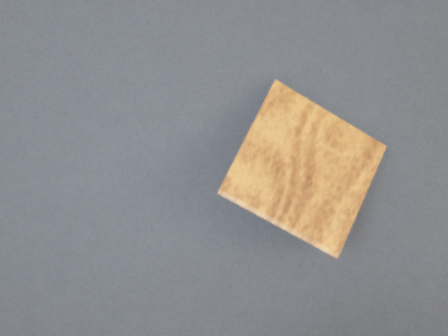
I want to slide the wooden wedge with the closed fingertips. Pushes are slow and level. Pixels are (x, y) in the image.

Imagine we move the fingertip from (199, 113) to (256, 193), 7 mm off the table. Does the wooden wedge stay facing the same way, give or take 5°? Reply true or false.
false
